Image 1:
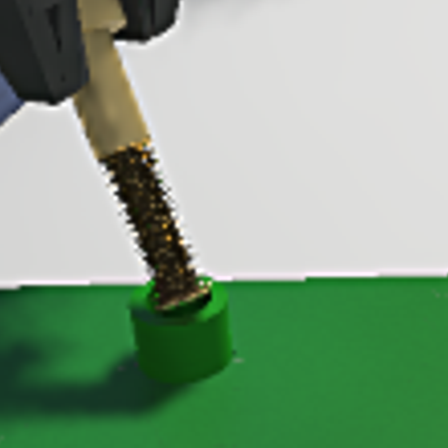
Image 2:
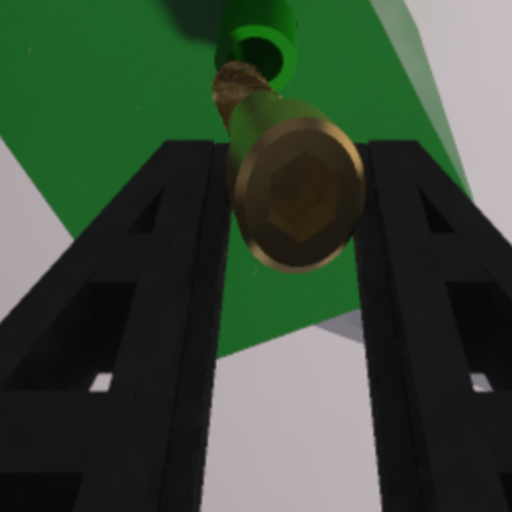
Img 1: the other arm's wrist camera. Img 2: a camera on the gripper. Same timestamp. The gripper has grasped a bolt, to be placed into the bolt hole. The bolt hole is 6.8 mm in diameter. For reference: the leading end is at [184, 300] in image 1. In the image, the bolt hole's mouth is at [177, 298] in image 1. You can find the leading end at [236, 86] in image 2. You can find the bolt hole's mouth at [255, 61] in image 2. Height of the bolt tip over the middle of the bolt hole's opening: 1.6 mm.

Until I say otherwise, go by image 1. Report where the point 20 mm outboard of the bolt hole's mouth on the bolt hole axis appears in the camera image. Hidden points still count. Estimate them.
[153, 108]
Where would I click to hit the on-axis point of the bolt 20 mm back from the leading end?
[104, 101]
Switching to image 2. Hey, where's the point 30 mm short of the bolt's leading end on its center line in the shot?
[297, 186]
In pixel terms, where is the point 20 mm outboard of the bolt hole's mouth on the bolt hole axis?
[241, 223]
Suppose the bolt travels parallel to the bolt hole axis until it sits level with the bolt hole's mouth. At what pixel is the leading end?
[237, 77]
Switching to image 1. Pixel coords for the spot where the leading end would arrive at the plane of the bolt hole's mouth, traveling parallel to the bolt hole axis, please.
[185, 314]
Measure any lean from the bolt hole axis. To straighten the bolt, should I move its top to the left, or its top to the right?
Top to the right
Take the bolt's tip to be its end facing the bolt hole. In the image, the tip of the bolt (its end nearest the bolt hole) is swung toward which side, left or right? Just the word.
right
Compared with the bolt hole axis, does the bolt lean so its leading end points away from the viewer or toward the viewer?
Toward
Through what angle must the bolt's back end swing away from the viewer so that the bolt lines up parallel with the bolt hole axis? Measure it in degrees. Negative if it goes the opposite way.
-28
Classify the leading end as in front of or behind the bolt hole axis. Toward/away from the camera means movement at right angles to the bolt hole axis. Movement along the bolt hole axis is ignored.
In front
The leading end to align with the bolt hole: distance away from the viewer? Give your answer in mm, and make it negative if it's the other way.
3.1
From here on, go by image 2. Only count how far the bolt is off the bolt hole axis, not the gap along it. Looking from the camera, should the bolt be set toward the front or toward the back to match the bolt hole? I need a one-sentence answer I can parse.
It should be set toward the front.
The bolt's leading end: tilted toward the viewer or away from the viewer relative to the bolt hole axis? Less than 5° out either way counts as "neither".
Away
